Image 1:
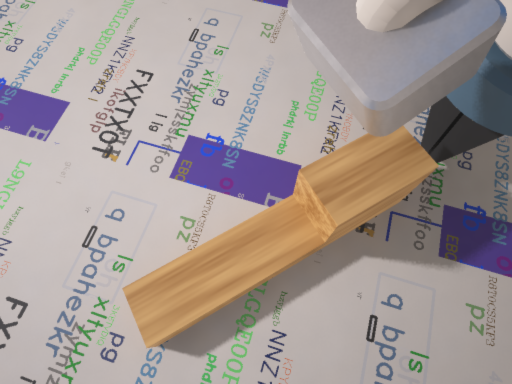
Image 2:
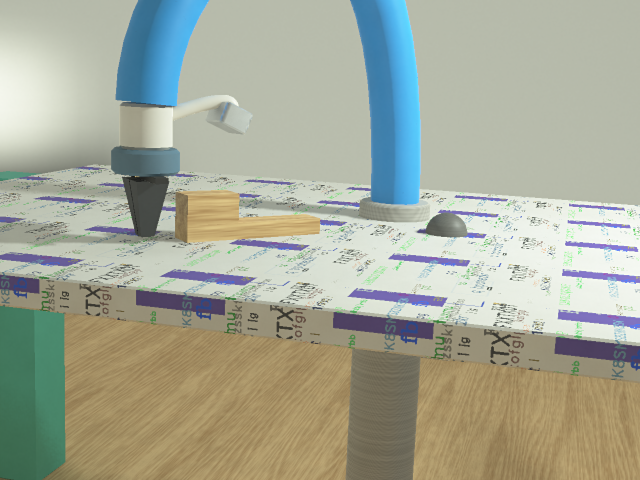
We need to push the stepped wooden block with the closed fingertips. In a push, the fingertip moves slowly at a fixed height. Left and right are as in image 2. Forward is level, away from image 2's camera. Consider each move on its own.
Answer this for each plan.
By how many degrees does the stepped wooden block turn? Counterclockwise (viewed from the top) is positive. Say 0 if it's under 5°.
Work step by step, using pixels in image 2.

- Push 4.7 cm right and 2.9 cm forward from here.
Center of mass: (233, 219)
Path: (145, 235) to (195, 232)
Looking along the push, its line passes 0.1 cm left of the center of mass.
That leaves almost no lever to turn it.
Answer: 0

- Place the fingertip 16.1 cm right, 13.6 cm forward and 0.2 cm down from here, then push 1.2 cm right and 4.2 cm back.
Center of mass: (233, 219)
Path: (304, 222) to (315, 228)
Looking along the push, its line passes 9.7 cm left of the center of mass.
Pushing on the left turns it clockwise.
Answer: -17
